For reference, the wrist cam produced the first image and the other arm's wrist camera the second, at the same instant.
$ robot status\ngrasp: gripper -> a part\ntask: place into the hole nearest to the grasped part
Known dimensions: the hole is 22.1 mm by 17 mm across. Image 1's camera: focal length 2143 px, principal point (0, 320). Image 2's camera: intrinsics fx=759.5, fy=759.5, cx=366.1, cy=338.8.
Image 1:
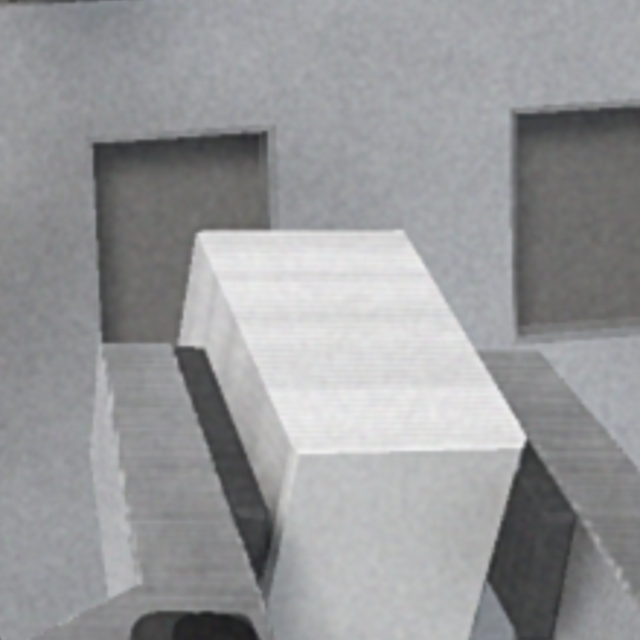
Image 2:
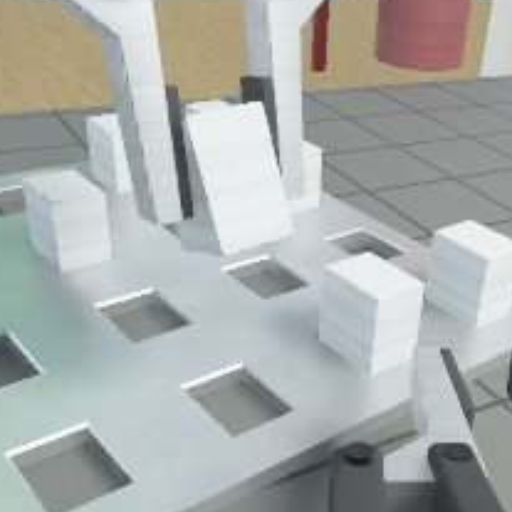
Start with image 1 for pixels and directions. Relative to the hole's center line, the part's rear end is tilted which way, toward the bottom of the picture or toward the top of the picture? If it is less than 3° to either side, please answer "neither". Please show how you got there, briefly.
Leading end at (276, 344)
20 mm back along its center line: (351, 504)
If it were straight, that would be at (339, 408)
The difference has a component of 102.5 px toward the bottom of the picture
At about 13.82 px/mm, that's 102.5 / 13.82 = 7.4 mm
Its rear end leans asin(7.4 / 20) = 22° that way, so its leading end points toward the top of the picture
Answer: down

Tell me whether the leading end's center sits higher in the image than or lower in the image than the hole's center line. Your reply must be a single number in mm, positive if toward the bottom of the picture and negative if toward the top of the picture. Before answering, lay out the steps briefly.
Leading end at (276, 344), hole at (185, 252)
Gap along the axis ≈ 40.6 mm
Pushed straight in, it lands at (185, 252)
Its miss has a component of 0.1 px toward the bottom of the picture
Scale that way ≈ 10.19 px/mm
Offset = 0.1 / 10.19 = 0.0 mm
Answer: 0.0

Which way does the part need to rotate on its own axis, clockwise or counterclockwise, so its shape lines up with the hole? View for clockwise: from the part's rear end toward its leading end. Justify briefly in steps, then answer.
Across its leading end, its midline runs from (182, 346) to (369, 343)
Matched to the hole, that would run from (181, 354) to (370, 335)
So it's rolled about 6° clockwise
Answer: counterclockwise

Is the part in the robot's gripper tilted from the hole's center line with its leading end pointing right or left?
left
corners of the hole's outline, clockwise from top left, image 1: (93, 144), (268, 132), (275, 356), (103, 369)
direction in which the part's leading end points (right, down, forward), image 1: [-0.16, -0.55, 0.82]
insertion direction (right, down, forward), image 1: [-0.09, -0.21, 0.97]
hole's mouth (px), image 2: (238, 397)
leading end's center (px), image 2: (237, 244)
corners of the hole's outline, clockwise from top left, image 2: (183, 386), (242, 364), (294, 407), (234, 434)
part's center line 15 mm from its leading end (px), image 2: (218, 173)
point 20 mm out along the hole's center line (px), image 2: (238, 326)
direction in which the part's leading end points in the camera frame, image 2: [0.21, 0.93, 0.30]
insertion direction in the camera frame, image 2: [-0.09, 0.84, 0.54]
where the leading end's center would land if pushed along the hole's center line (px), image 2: (238, 397)
